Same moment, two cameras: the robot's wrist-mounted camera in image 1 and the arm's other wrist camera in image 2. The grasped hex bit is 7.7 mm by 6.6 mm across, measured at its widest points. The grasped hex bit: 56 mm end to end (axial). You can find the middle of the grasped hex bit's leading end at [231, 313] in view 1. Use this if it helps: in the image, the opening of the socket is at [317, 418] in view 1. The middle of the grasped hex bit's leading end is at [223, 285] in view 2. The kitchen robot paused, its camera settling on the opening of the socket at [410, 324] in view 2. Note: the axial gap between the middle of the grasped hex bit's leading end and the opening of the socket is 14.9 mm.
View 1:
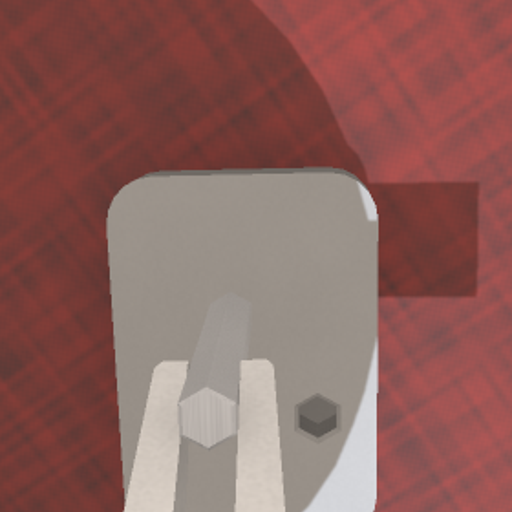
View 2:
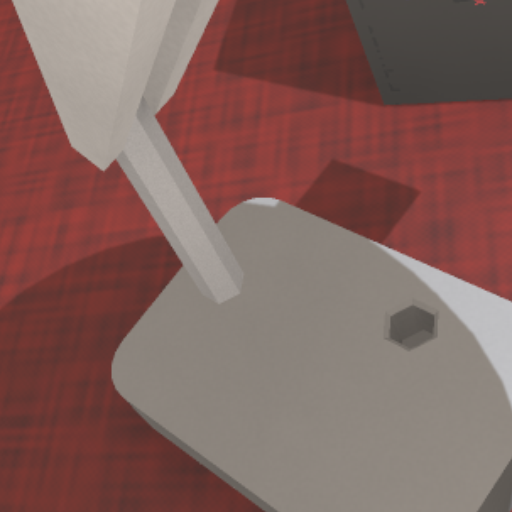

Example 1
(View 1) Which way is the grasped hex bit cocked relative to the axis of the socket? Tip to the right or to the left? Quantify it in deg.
Left, 2°
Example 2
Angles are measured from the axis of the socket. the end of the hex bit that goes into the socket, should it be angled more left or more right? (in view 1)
right
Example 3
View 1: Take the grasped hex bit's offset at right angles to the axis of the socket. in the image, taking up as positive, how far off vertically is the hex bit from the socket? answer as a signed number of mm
+23 mm
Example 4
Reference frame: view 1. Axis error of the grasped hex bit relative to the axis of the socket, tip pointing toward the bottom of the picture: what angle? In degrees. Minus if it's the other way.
0
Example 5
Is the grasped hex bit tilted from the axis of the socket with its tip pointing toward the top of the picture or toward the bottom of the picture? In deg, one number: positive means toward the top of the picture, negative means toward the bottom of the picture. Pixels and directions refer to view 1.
0
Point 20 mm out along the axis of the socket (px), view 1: [317, 455]
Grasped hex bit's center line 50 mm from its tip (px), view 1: [210, 405]
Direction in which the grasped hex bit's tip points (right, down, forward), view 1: [0.03, -0.28, 0.96]
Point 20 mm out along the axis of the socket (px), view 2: [381, 257]
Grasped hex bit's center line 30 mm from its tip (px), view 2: [155, 172]
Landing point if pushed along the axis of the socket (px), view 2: [253, 329]
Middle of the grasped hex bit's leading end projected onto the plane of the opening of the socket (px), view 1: [238, 296]
